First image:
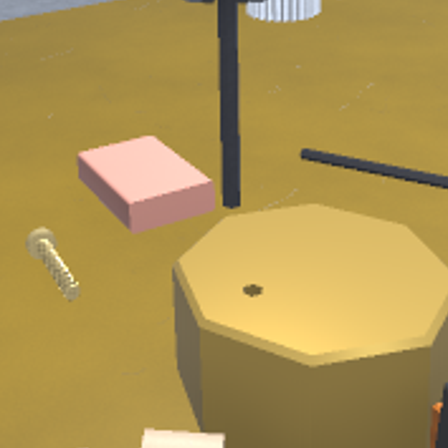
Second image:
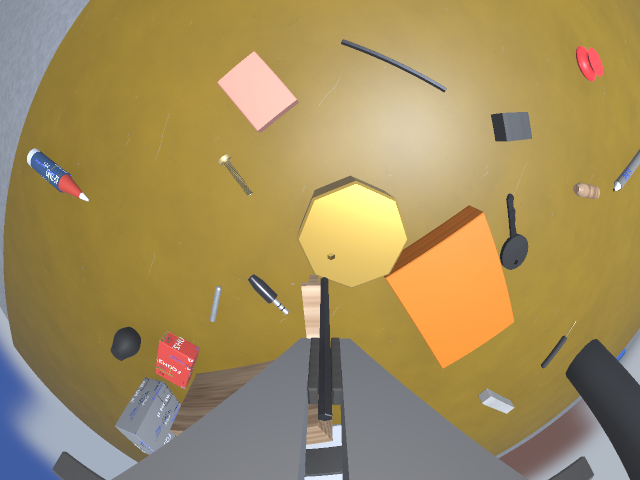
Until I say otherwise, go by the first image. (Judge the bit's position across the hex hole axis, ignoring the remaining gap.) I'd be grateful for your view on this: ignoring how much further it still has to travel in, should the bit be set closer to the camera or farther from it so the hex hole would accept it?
farther
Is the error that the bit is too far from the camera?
No
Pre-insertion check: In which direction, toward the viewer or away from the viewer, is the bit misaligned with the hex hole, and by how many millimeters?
Toward the viewer, 2 mm
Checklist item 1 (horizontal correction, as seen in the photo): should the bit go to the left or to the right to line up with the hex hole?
Right
